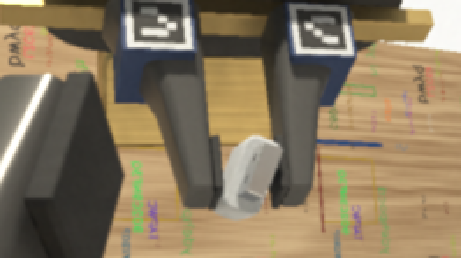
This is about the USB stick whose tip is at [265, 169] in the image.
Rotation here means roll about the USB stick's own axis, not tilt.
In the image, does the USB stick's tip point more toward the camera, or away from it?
Toward
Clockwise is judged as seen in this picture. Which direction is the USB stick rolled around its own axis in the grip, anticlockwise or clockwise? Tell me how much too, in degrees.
Clockwise, 22.5°
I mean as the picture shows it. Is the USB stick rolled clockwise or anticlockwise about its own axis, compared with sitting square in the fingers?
Clockwise
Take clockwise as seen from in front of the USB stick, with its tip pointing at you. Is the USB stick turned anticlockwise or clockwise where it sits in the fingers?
Clockwise
